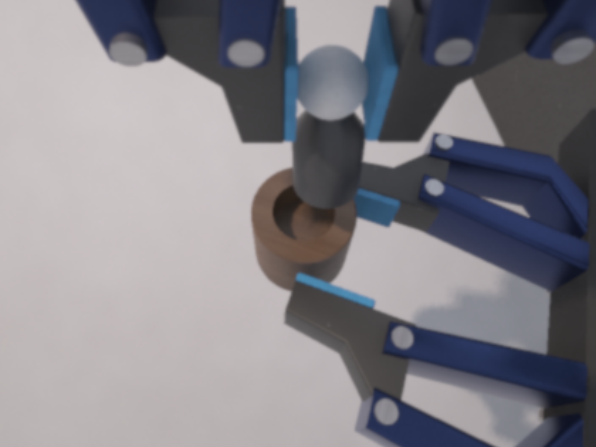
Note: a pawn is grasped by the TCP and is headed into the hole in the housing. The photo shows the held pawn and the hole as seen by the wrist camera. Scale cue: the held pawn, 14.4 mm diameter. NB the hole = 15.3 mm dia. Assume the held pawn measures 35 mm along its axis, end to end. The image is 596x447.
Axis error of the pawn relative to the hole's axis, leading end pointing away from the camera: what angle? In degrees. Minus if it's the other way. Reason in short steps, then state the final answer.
Leading end at (326, 182)
30 mm back along its center line: (331, 76)
If it were straight, that would be at (339, 95)
The difference has a component of 19.1 px away from the camera
At about 4.56 px/mm, that's 19.1 / 4.56 = 4.2 mm
Its back end leans asin(4.2 / 30) = 8° that way, so its leading end points towards the camera
Answer: -8
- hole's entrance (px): (303, 211)
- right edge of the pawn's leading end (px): (357, 185)
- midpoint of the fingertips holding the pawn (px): (328, 111)
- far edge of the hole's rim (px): (307, 183)
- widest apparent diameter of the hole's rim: 63 px
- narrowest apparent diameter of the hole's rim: 57 px
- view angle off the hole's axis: 25°
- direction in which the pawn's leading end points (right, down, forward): [0.05, 0.67, 0.74]
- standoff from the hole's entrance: 14.7 mm
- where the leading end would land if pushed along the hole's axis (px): (321, 211)
